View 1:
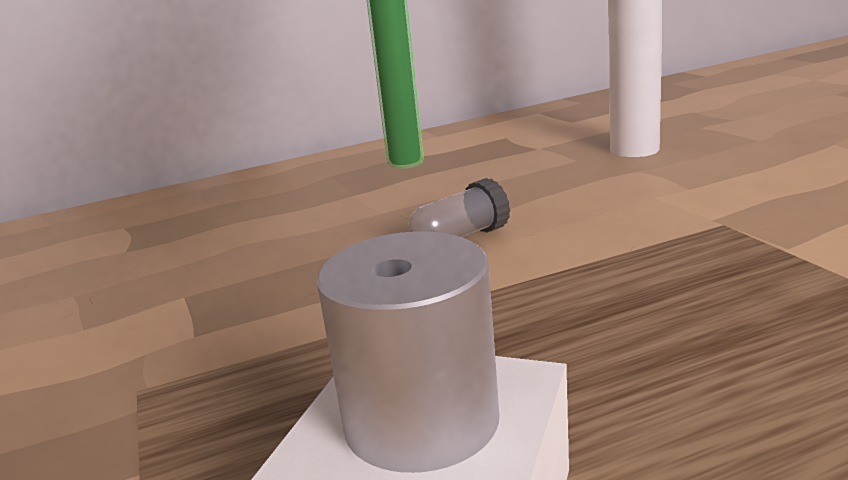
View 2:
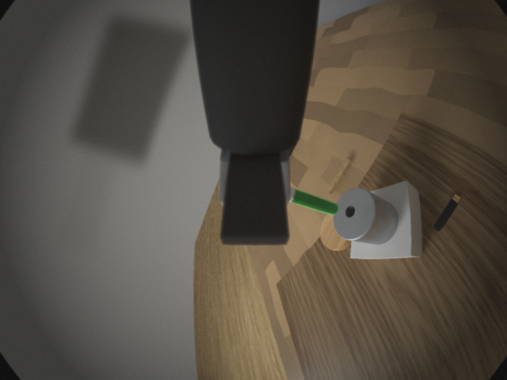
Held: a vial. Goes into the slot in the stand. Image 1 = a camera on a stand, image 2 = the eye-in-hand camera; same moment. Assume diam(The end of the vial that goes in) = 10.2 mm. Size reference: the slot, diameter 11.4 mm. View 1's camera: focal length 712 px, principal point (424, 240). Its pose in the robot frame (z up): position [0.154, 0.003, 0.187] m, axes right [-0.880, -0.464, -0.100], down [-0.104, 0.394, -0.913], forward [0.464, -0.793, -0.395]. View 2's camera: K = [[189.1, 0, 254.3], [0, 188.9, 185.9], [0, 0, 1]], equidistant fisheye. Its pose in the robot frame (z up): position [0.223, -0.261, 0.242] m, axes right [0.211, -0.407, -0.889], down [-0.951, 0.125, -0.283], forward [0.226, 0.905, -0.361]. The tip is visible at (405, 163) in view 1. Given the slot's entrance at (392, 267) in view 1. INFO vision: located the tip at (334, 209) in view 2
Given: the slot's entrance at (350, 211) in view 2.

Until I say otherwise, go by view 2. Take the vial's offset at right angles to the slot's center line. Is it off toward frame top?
No

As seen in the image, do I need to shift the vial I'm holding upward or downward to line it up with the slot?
upward

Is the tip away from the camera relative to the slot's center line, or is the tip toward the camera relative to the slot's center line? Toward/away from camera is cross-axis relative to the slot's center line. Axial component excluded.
Toward

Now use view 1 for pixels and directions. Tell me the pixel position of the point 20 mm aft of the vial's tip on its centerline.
(397, 90)

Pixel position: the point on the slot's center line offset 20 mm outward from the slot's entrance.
(383, 202)

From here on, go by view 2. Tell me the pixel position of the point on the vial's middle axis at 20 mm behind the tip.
(317, 203)

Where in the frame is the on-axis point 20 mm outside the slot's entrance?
(336, 206)

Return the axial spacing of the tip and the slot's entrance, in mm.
29.2

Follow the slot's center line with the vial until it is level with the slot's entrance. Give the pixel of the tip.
(355, 216)

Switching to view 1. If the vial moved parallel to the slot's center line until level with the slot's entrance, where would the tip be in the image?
(416, 259)
